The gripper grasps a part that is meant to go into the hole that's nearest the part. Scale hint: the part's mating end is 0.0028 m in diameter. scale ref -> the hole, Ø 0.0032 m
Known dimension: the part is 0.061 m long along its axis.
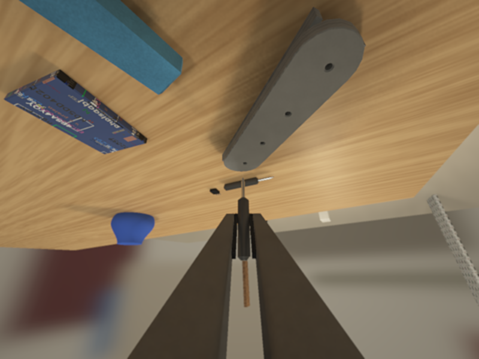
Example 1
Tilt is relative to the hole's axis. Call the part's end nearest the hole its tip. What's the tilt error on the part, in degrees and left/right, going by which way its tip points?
1.7° right
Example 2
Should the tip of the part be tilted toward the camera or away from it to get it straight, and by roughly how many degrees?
Toward the camera, 4.2°
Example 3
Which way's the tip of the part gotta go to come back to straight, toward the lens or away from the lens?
Toward
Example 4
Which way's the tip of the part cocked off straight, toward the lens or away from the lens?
Away
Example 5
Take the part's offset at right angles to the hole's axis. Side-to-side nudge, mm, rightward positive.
2 mm
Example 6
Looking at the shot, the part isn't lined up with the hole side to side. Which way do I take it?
Right
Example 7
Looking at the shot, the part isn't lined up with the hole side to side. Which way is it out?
Left
